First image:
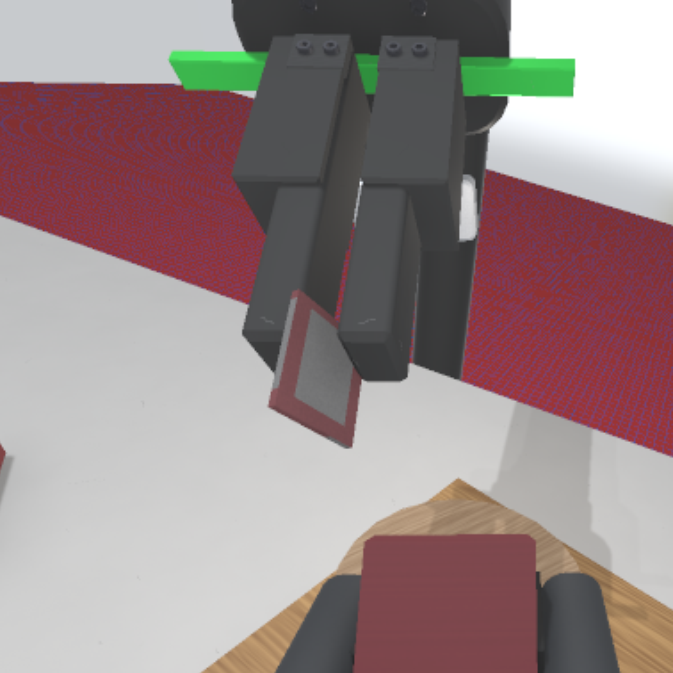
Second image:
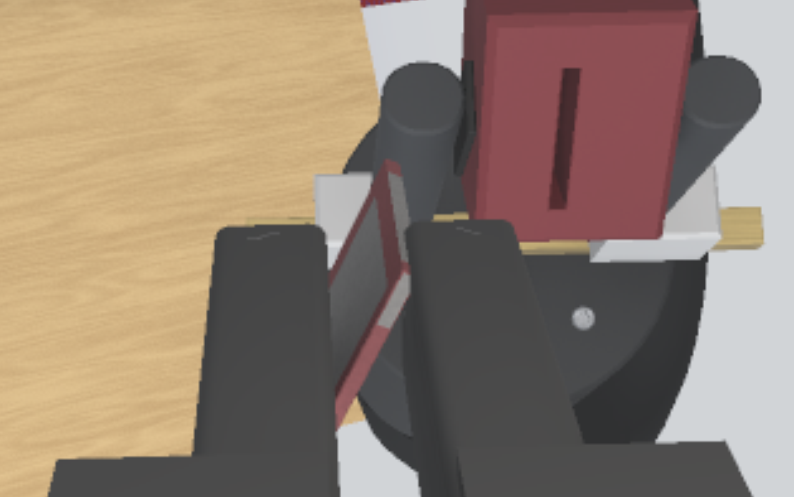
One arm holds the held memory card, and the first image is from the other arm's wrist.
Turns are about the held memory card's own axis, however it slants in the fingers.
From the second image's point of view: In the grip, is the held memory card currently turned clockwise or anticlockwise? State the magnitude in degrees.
24 degrees clockwise
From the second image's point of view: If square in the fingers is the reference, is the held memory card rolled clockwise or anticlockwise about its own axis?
Clockwise
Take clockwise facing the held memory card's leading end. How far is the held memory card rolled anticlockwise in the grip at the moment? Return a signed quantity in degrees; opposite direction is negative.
24
